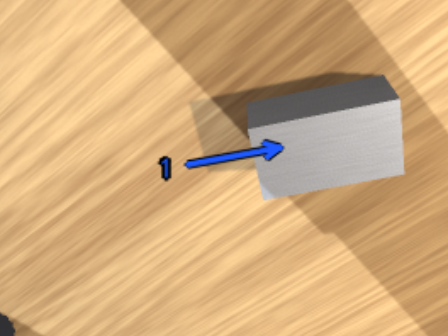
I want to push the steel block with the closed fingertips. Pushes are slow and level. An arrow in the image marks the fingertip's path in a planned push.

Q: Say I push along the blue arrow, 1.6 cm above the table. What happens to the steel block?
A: It slides along with almost no turn.

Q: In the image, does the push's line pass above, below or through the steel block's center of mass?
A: Through it

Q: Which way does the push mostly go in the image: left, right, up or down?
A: right

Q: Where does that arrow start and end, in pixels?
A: From (188, 164) to (279, 147)
